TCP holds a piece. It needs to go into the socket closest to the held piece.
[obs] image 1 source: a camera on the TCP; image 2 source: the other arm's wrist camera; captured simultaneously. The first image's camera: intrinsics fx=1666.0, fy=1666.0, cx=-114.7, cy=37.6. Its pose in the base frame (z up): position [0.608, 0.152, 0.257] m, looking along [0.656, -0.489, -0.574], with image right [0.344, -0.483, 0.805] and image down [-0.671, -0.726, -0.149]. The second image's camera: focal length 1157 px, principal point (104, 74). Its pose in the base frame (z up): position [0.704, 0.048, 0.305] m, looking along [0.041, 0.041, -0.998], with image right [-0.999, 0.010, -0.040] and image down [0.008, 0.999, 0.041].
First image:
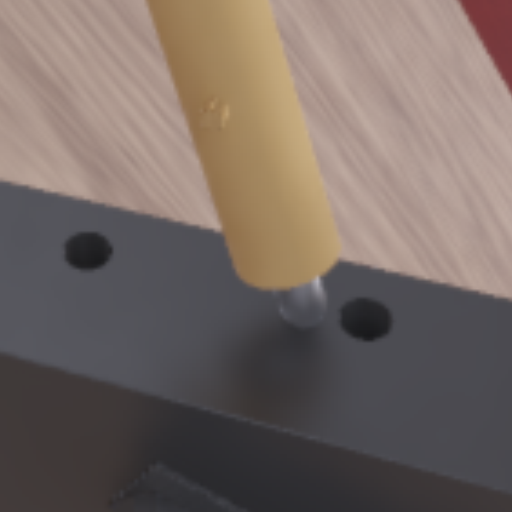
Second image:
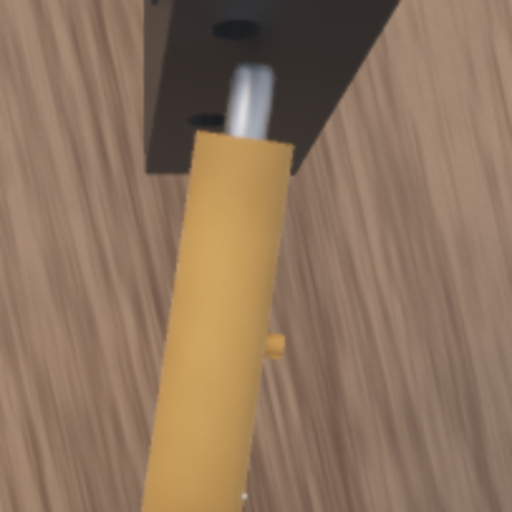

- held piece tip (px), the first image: (306, 316)
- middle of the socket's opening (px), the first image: (365, 319)
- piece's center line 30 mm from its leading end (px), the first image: (210, 9)
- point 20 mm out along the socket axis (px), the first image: (384, 154)
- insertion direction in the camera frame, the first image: [0.12, 0.73, 0.68]
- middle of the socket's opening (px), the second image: (235, 30)
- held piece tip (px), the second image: (255, 64)
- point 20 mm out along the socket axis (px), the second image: (244, 263)
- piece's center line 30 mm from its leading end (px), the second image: (206, 404)
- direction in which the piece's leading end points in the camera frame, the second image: [0.15, -0.99, 0.05]
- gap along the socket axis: 1.4 mm
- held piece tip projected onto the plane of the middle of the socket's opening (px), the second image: (254, 49)
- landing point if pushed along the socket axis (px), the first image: (305, 326)
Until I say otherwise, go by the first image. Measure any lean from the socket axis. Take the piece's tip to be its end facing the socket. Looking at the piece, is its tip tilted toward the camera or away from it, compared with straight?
toward
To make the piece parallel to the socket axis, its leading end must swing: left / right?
left
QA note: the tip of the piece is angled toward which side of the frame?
Right
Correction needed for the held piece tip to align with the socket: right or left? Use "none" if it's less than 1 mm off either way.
right
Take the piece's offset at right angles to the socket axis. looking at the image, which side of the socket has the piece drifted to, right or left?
left
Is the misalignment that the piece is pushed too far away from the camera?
No
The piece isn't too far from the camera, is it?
No, it isn't.
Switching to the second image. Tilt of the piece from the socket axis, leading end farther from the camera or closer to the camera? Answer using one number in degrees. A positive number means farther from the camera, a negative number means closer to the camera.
-17
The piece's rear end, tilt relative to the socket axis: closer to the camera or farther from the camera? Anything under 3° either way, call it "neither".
farther
